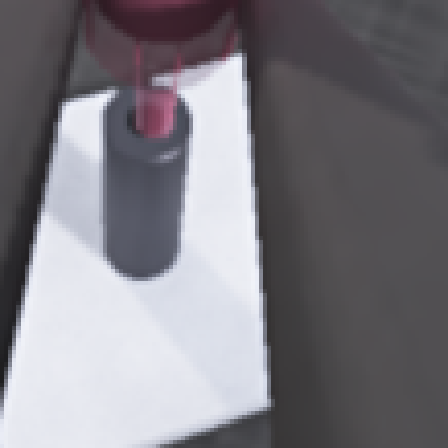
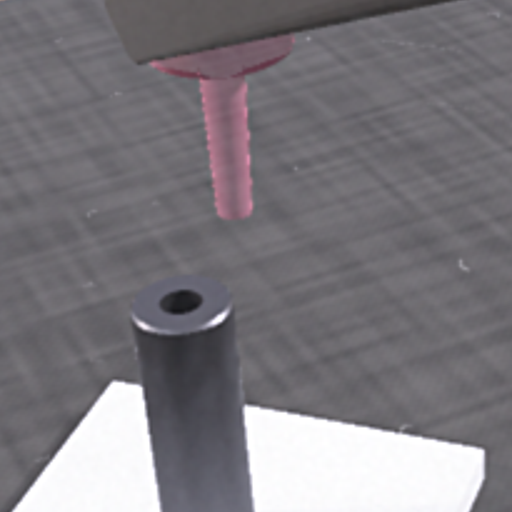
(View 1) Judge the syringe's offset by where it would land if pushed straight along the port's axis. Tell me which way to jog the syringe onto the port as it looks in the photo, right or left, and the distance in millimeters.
Left, 1.1 millimeters

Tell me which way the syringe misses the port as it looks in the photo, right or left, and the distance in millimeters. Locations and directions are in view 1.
Right, 1.1 millimeters

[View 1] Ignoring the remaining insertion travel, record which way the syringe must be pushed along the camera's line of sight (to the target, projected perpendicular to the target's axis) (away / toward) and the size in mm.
Away, 11.9 mm

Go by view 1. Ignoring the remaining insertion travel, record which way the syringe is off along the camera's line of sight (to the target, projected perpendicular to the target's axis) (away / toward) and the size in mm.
Toward, 11.9 mm

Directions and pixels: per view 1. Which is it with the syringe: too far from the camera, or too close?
Too close to the camera, 11.9 mm.
